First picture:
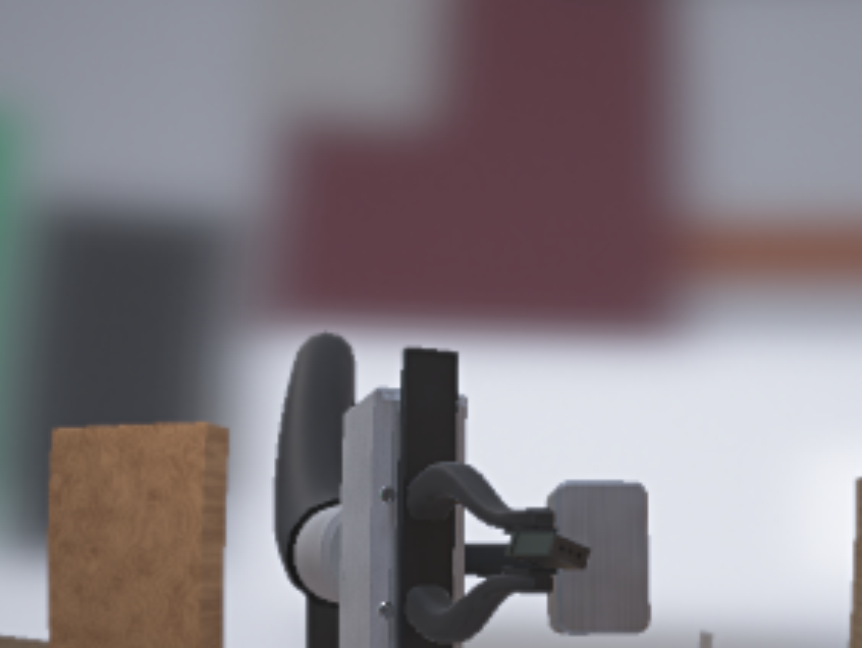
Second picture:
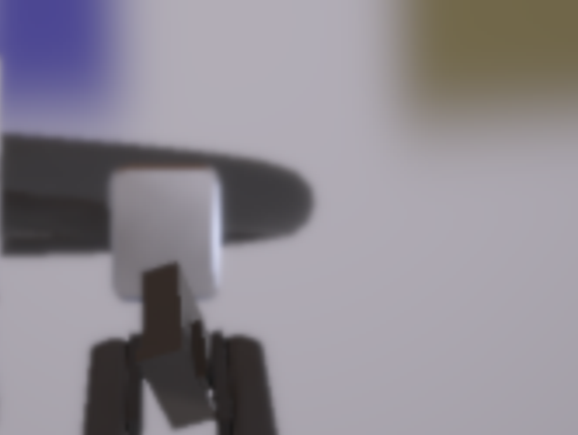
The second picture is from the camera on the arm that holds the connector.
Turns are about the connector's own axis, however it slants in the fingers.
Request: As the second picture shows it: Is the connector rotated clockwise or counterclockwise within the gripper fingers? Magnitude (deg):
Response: Counterclockwise, 19 degrees

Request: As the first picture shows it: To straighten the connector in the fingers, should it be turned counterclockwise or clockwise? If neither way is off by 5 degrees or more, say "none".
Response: Counterclockwise

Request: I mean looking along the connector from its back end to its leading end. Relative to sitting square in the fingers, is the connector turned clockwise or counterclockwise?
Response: Counterclockwise

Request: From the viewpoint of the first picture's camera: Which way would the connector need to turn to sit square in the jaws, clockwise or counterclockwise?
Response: Counterclockwise
